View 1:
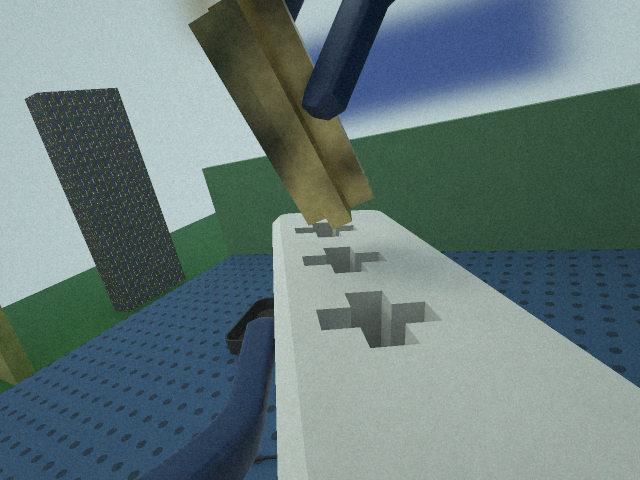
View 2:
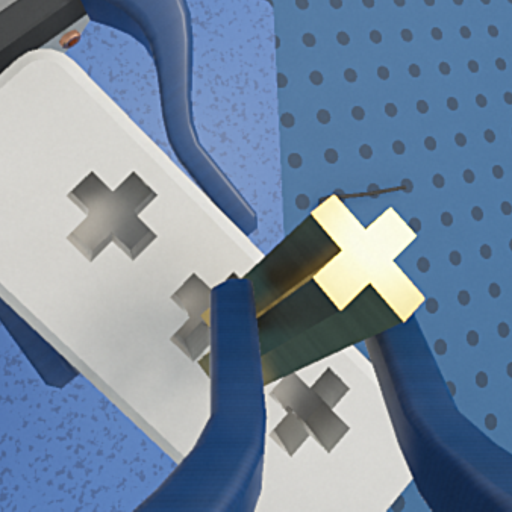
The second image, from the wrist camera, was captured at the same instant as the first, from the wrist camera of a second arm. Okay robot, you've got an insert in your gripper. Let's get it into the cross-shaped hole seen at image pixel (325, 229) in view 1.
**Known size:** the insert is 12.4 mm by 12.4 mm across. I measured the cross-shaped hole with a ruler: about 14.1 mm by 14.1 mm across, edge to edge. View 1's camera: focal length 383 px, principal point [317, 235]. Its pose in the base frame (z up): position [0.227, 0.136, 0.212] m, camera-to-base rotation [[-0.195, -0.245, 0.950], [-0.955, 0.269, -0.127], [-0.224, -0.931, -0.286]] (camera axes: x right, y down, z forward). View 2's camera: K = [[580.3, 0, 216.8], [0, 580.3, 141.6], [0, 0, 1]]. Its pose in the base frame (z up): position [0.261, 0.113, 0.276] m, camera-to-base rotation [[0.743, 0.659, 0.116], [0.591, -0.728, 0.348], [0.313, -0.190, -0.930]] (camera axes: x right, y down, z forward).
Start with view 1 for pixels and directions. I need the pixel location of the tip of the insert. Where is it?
[340, 207]
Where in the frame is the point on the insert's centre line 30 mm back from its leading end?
[248, 35]
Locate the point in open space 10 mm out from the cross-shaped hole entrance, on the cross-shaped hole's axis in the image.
[324, 185]
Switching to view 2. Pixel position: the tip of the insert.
[237, 344]
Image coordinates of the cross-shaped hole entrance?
[309, 411]
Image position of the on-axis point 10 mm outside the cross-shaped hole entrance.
[334, 441]
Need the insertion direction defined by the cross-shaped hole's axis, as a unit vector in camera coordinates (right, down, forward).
[-0.19, 0.04, 0.98]
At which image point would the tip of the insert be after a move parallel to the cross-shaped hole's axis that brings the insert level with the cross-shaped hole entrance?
[224, 327]
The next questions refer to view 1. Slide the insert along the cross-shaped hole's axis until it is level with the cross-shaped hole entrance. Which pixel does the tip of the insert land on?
[340, 254]
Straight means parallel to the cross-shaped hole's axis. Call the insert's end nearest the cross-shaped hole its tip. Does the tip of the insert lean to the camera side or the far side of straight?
It leans to the far side, by 18.9°.
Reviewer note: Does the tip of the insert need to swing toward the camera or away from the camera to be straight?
The tip needs to swing 18.9° toward the camera.
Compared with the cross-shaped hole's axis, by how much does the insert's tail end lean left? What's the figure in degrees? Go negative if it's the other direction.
24.6
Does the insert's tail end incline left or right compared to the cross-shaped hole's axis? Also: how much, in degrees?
Left, 24.6°
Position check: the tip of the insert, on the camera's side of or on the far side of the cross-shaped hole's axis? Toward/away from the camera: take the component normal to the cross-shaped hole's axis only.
Camera's side
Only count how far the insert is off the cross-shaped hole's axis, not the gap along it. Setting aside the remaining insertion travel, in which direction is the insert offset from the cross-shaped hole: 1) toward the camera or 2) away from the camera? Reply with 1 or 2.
1
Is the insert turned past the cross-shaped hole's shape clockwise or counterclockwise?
clockwise
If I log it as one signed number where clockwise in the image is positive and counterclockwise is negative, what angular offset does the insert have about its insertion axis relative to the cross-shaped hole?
11.4°
